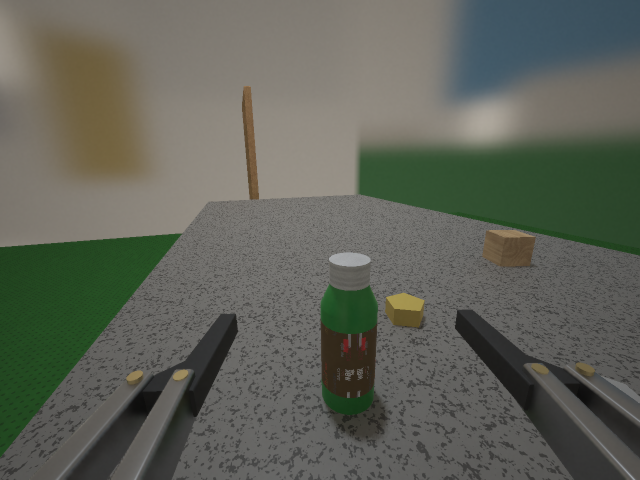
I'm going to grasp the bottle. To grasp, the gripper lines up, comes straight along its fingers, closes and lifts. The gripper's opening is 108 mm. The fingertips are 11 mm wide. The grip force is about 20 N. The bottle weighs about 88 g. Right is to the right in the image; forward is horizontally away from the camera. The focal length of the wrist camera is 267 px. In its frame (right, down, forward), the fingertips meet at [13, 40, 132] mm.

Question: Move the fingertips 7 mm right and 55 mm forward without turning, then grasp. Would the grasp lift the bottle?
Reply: Yes
